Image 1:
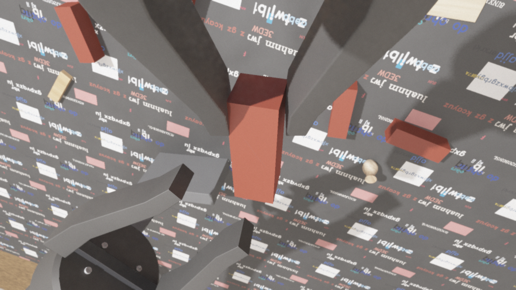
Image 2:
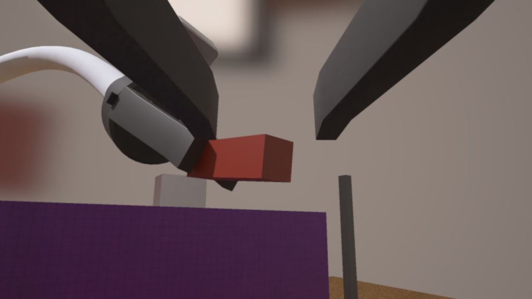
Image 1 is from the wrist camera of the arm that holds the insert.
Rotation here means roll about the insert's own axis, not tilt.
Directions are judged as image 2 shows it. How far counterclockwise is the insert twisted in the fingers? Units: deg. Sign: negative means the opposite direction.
+13

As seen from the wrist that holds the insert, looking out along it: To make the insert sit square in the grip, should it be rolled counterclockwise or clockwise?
Counterclockwise
